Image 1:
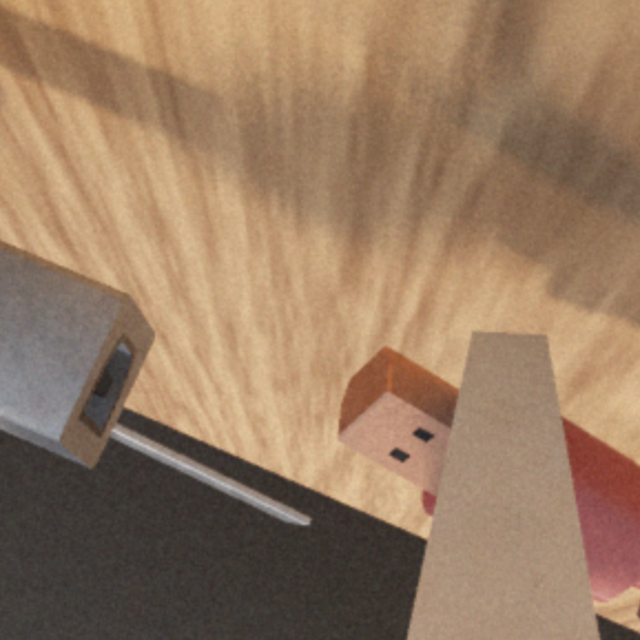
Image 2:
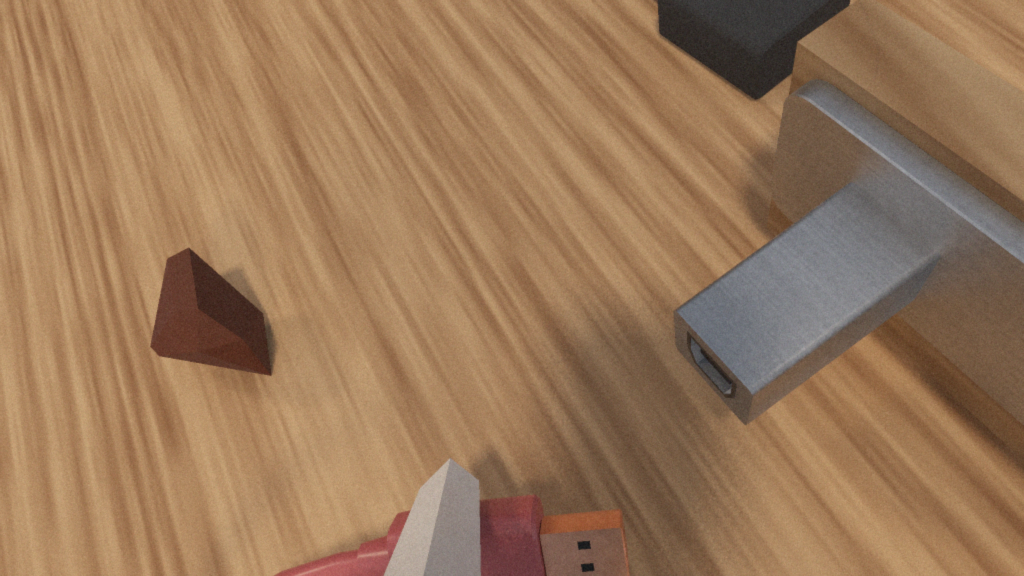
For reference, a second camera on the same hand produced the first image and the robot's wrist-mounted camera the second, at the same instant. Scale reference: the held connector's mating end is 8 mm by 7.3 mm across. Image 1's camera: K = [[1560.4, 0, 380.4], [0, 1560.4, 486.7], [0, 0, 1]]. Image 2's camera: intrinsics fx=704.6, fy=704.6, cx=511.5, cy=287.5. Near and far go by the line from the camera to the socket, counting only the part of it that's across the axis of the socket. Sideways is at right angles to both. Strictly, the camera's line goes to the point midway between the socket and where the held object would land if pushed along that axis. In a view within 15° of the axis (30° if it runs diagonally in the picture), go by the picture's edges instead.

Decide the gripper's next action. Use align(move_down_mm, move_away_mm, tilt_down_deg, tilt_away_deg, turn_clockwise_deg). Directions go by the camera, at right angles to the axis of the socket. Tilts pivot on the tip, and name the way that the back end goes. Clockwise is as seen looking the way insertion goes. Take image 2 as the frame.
align(-11.9, -5.3, 30, -5, -39)
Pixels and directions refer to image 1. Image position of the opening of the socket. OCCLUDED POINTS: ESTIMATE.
(110, 384)
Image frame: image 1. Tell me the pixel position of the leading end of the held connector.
(364, 388)
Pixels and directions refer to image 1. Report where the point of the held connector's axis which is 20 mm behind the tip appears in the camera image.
(528, 485)
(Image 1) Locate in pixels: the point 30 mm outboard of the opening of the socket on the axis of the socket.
(387, 503)
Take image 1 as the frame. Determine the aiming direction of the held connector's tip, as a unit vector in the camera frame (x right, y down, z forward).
[-0.79, -0.44, -0.42]
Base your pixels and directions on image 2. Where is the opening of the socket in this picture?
(710, 369)
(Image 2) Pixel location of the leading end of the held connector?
(625, 538)
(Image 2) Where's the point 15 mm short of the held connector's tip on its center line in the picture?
(524, 547)
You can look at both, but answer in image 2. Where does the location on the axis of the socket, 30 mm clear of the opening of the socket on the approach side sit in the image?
(545, 490)
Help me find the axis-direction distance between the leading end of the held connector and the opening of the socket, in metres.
0.0246
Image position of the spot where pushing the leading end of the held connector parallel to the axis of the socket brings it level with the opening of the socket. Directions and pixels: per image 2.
(757, 439)
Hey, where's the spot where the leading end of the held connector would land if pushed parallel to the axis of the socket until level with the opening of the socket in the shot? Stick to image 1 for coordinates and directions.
(122, 286)
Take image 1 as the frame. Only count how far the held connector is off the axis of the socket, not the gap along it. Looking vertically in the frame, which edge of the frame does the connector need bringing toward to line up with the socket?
The bottom edge
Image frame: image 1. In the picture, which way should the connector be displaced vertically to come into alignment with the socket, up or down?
Down
